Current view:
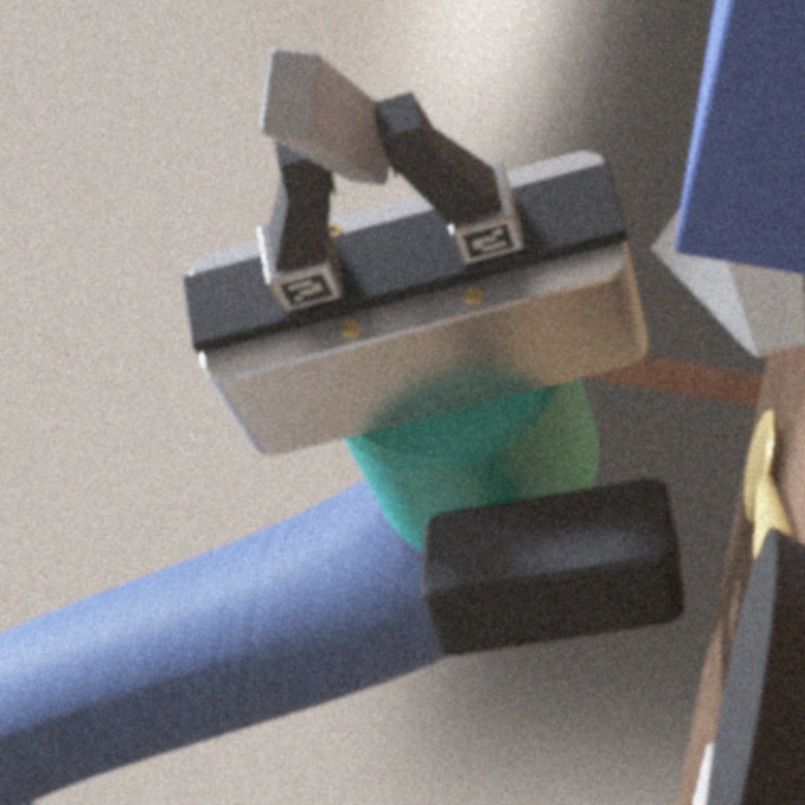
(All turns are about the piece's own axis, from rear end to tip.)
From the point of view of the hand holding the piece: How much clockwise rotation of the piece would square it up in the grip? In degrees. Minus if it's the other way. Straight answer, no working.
23

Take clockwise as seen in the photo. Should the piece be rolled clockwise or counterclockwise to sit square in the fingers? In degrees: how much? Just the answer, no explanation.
23 degrees counterclockwise

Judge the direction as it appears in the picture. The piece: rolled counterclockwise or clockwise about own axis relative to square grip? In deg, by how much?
23 degrees clockwise

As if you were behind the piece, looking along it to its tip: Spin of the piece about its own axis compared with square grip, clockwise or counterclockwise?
counterclockwise
